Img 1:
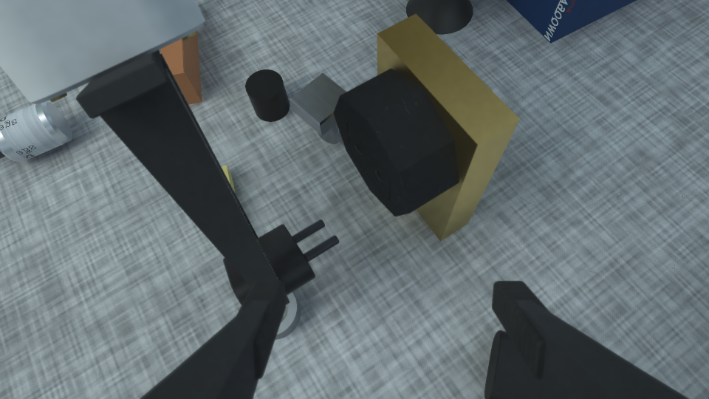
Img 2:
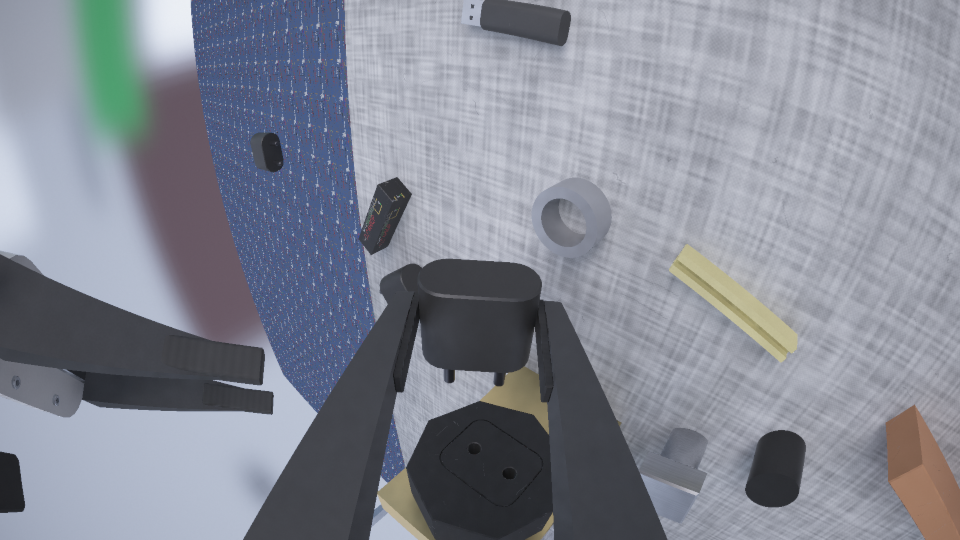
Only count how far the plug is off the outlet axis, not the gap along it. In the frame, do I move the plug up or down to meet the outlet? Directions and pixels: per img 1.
up

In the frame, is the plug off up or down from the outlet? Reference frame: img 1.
down
